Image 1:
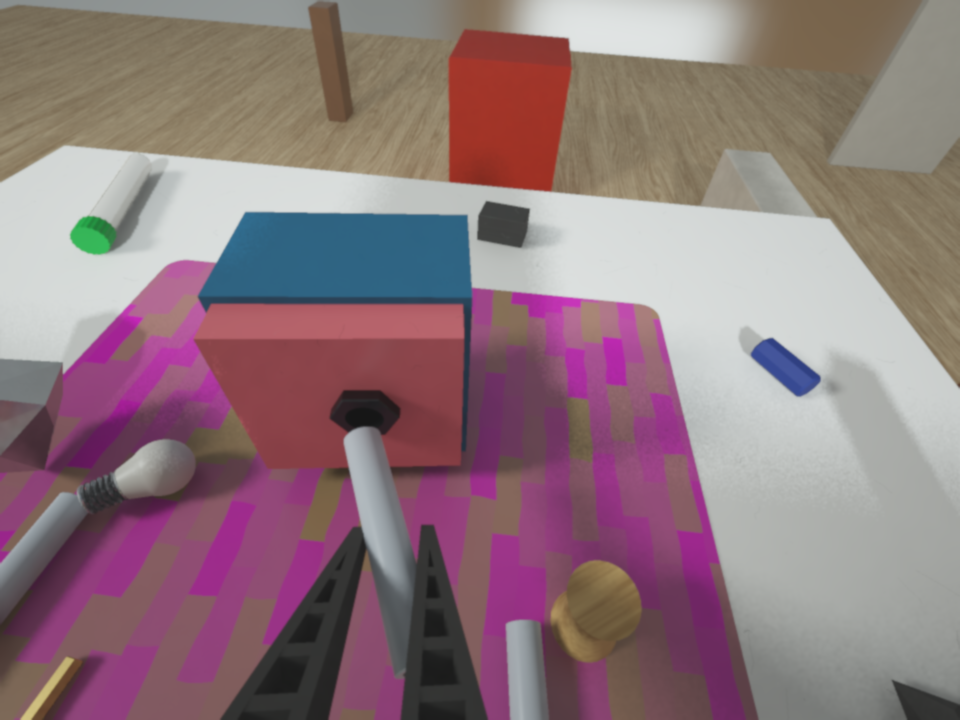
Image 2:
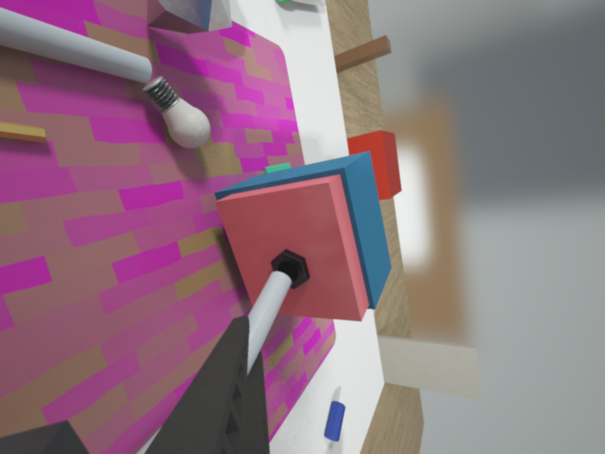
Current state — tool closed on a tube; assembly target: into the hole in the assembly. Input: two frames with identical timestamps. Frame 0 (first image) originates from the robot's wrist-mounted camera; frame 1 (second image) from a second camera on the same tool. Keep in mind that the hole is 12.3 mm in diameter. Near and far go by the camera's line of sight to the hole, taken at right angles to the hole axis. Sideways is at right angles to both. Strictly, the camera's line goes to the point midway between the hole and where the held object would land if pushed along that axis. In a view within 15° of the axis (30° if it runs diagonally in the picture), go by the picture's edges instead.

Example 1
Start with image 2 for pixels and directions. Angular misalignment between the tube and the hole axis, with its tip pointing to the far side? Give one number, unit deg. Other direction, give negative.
-11.1
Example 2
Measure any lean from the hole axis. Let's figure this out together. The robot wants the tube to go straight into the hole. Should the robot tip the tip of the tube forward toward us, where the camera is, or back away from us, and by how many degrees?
Back away from us, 11.1 degrees.
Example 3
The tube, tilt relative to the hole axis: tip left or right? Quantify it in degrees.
14.4° left
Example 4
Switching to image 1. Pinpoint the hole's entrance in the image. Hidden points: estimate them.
(364, 419)
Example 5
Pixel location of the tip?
(362, 438)
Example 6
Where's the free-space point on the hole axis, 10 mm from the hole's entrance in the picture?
(360, 446)
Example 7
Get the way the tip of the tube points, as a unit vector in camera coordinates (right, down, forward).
[-0.36, -0.70, 0.62]
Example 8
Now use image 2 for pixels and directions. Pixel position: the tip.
(281, 279)
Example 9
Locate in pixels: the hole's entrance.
(288, 271)
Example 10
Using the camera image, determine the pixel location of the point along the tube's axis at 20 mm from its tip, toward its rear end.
(263, 312)
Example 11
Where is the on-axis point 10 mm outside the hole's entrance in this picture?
(278, 281)
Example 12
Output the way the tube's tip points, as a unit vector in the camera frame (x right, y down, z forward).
[0.34, -0.64, 0.68]
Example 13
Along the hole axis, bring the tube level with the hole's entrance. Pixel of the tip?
(288, 271)
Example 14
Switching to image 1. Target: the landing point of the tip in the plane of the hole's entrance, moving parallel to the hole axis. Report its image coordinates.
(365, 419)
